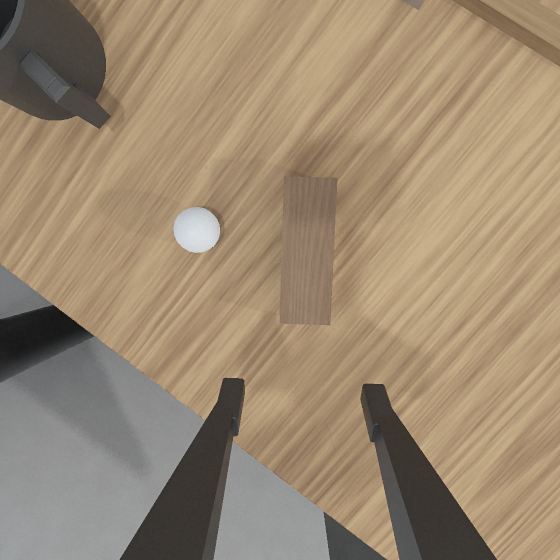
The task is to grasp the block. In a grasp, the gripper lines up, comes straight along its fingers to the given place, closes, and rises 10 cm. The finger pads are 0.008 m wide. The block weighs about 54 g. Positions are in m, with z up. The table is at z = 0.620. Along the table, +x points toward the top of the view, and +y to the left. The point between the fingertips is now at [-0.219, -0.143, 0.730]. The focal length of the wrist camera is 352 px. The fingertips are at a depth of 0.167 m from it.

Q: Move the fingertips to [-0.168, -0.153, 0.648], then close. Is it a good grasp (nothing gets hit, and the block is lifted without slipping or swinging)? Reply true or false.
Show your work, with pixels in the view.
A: Open fingertips: [273, 266] and [353, 268]
Their height above the table: 0.028 m
Way in: clear.
Between the pads: nothing. They close 0.003 m short of it.
Answer: false

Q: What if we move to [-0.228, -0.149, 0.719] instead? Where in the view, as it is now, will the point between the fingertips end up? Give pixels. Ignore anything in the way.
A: [313, 396]

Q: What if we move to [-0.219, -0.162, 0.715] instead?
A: [338, 377]

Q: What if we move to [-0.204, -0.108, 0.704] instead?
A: [237, 342]

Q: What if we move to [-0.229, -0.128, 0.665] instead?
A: [276, 362]
